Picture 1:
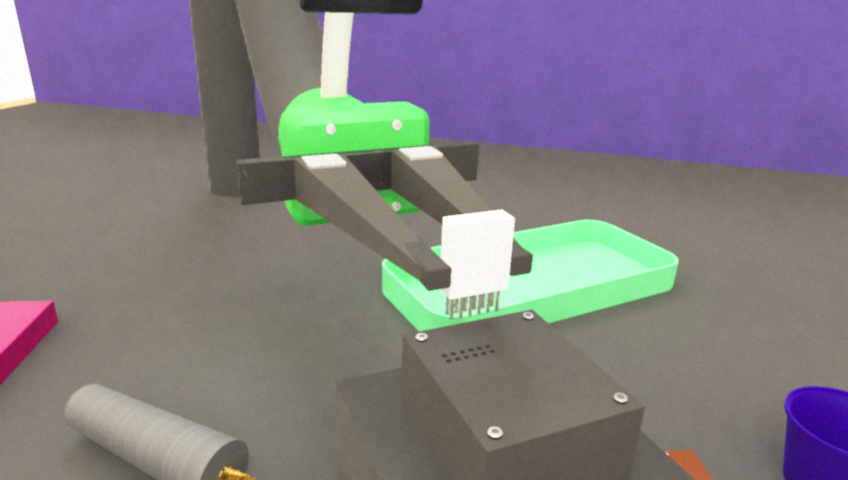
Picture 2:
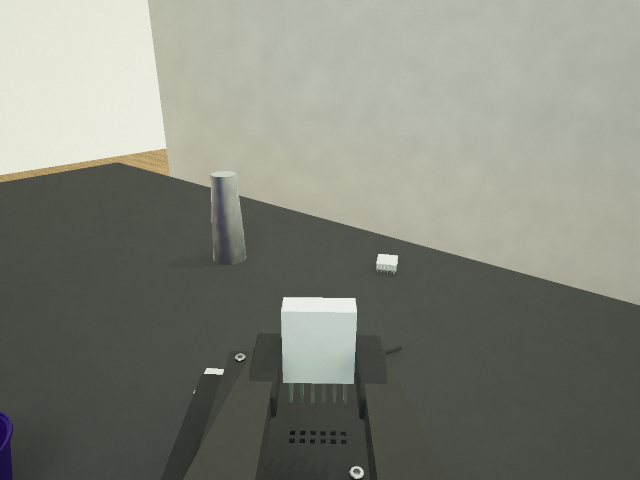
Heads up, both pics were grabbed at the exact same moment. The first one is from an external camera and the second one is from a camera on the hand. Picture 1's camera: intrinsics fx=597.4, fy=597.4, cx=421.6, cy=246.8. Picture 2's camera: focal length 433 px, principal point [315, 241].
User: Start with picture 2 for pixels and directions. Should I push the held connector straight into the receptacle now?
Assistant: Yes. It's lined up and straight, so push it straight in.
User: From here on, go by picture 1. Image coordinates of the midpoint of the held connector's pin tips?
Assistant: [471, 312]
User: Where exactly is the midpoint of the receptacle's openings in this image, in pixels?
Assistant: [468, 353]
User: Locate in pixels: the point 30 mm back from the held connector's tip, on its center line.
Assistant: [477, 233]
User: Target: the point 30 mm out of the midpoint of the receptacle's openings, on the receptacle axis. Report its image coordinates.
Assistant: [474, 278]
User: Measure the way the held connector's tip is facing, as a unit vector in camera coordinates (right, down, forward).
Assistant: [-0.03, 0.92, 0.40]
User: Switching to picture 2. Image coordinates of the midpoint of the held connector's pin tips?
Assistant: [318, 397]
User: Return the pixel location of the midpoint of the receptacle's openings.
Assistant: [317, 436]
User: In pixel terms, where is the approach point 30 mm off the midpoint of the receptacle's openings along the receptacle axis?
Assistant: [318, 365]
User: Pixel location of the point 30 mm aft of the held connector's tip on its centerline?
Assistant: [319, 319]
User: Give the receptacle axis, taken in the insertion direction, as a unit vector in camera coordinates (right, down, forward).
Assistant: [-0.01, 0.92, 0.39]
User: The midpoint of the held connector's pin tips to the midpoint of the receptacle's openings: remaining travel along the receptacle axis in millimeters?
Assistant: 16.9 mm
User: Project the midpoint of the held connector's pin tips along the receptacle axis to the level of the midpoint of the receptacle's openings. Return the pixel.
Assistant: [317, 436]
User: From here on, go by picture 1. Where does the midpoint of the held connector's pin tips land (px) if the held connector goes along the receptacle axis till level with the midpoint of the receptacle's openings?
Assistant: [468, 353]
